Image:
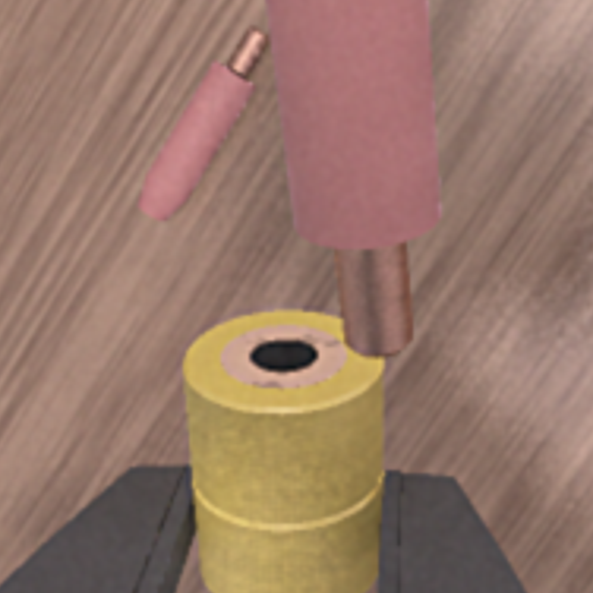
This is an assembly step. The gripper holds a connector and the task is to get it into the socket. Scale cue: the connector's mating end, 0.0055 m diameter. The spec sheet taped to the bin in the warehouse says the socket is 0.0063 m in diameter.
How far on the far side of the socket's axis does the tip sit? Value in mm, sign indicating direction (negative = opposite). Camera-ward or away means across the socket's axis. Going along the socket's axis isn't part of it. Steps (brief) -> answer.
Tip at (379,346), socket at (283,355)
Gap along the axis ≈ 7.9 mm
Pushed straight in, it lands at (379,430)
Its miss has a component of 76.1 px towards the camera
Scale that way ≈ 6.15 px/mm
Offset = 76.1 / 6.15 = 12.4 mm
Answer: -12.4
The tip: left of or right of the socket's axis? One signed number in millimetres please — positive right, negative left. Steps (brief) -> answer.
Tip at (379,346), socket at (283,355)
Gap along the axis ≈ 7.9 mm
Pushed straight in, it lands at (379,430)
Its miss has a component of 93.7 px right
Scale that way ≈ 11.67 px/mm
Offset = 93.7 / 11.67 = 8.0 mm
Answer: 8.0
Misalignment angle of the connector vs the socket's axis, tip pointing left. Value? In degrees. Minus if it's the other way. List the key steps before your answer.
Tip at (379,346)
20 mm back along its center line: (356,99)
If it were straight, that would be at (381,99)
The difference has a component of 25.1 px left
At about 14.23 px/mm, that's 25.1 / 14.23 = 1.8 mm
Its tail end leans asin(1.8 / 20) = 5° that way, so its tip points right
Answer: -5
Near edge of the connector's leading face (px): (380,358)
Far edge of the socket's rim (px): (284,338)
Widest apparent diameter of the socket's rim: 70 px
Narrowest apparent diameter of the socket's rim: 35 px
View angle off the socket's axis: 60 degrees
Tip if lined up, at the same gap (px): (280,277)
